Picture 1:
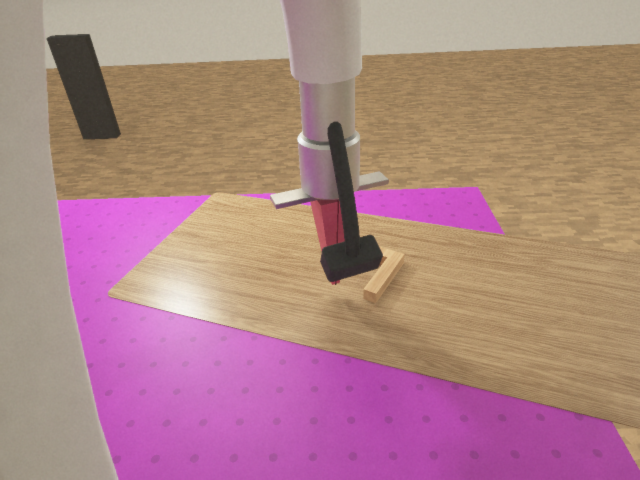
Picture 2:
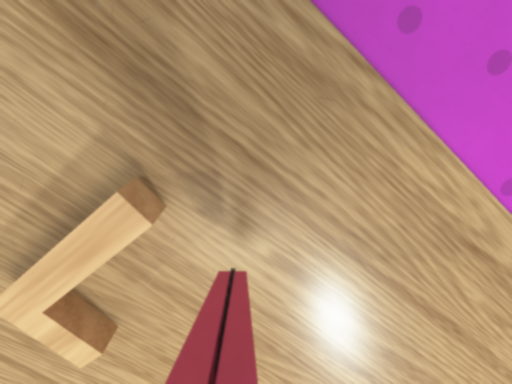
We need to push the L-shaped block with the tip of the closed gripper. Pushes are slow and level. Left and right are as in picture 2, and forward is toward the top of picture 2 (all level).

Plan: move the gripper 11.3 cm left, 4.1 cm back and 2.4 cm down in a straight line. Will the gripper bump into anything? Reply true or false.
true
